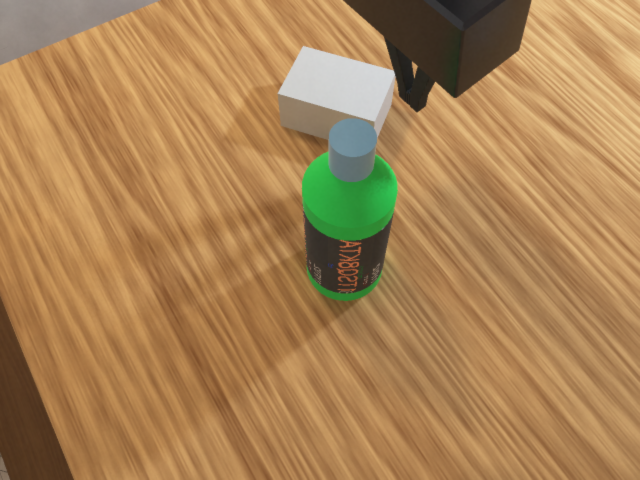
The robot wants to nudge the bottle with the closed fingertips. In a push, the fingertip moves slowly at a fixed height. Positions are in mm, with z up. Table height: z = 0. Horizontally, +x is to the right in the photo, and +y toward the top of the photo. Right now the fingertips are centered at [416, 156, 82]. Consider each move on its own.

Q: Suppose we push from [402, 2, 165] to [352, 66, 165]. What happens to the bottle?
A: It starts to tip over.

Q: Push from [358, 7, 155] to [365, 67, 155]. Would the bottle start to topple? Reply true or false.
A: true

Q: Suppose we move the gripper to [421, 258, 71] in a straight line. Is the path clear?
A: Yes.

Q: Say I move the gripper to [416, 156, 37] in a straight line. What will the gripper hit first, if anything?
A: Nothing

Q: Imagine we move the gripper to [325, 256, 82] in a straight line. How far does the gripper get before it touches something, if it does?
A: All the way
